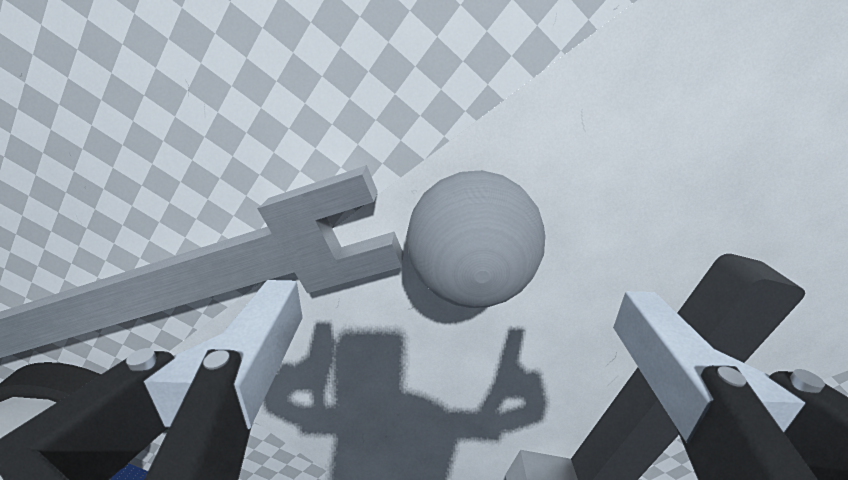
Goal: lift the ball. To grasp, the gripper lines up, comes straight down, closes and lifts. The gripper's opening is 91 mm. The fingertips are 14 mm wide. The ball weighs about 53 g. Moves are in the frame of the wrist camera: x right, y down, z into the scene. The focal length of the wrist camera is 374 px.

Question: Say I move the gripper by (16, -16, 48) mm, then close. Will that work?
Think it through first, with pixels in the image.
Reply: Open fingertips: (375, 243) and (596, 250)
Their height above the table: 28 mm
Way in: clear.
The fingers overlap it by 27 mm from their tips.
Width at the pads: 55 mm
Once gripped, the pads press on it head-on.
Weight: about 53 g
Center of mass: (474, 239), 3 mm horizontally from the middle of where it's gripped
The pads can hold that.
Answer: Yes
